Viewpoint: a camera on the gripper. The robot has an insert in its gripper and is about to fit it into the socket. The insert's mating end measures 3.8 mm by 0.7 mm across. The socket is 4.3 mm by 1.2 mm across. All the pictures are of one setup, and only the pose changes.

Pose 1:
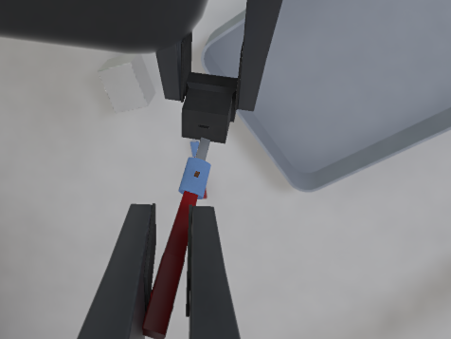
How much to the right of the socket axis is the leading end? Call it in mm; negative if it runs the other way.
1.9
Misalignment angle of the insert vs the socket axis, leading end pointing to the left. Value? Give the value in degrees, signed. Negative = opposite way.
0
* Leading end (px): [205, 139]
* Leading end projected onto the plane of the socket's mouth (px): [208, 127]
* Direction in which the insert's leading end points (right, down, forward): [0.21, -0.66, 0.72]

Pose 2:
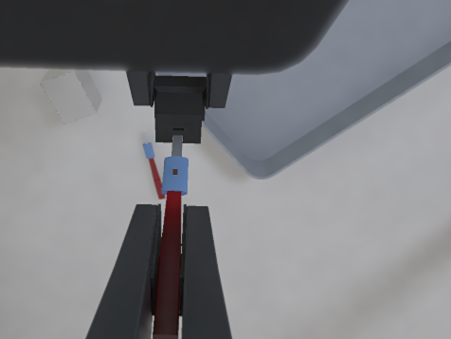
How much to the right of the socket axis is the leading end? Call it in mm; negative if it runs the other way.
0.0
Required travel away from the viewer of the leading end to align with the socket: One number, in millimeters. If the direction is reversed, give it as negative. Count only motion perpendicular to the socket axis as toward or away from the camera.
0.0
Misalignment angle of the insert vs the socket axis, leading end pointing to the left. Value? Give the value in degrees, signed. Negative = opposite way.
0
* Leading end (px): [177, 135]
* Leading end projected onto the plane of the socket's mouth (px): [178, 129]
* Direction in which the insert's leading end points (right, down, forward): [0.03, -0.69, 0.73]

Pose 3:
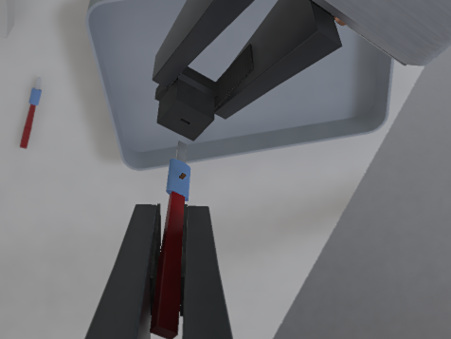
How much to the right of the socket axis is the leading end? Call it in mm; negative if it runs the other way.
-0.6
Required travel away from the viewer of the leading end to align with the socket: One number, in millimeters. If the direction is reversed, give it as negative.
-1.3
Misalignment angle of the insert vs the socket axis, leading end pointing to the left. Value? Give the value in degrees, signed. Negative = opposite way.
-1
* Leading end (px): [182, 142]
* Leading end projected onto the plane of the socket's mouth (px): [183, 123]
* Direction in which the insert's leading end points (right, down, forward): [0.06, -0.63, 0.78]

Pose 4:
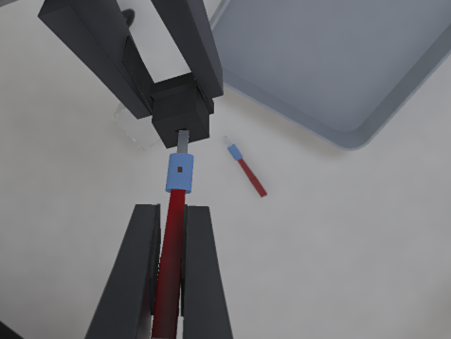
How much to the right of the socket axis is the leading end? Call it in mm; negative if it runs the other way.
1.3
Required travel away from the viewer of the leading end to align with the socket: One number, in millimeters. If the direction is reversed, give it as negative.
0.4
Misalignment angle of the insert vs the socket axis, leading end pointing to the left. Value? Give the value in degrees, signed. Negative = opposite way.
-2
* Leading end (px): [184, 131]
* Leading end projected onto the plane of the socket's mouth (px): [184, 129]
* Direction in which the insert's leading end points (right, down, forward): [0.07, -0.73, 0.68]
